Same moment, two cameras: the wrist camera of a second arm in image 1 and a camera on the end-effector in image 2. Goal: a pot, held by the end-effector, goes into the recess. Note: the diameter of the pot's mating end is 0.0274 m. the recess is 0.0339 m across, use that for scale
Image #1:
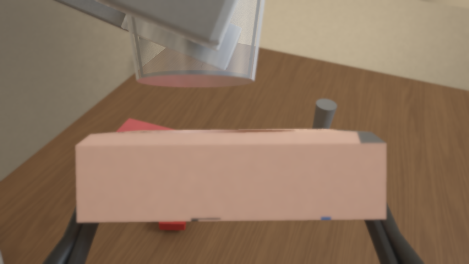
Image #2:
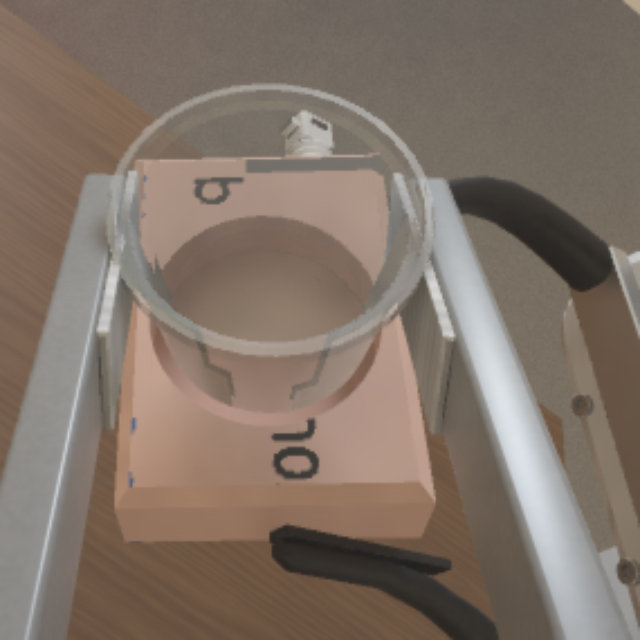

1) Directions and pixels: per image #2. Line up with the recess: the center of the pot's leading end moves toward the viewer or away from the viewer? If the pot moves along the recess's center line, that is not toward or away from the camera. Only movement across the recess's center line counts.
away

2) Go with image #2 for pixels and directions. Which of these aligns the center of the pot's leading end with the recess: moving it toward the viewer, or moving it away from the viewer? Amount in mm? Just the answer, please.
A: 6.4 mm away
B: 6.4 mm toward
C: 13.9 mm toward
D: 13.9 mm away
A

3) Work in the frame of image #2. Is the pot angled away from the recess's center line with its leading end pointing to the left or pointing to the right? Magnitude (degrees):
0 degrees

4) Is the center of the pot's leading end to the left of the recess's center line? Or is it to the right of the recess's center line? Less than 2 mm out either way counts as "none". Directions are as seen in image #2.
none
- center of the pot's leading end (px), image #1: (196, 81)
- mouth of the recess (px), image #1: (223, 131)
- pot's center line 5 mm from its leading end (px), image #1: (196, 60)
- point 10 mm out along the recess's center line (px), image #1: (223, 88)
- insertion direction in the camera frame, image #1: [0.01, 1.00, 0.02]
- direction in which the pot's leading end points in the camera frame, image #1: [0.01, 1.00, 0.02]
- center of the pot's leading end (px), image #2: (266, 312)
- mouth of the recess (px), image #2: (264, 312)
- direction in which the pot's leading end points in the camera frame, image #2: [0.04, 0.66, 0.75]
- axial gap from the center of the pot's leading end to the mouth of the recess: 11.7 mm
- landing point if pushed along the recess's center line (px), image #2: (265, 353)
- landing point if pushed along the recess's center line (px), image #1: (196, 131)
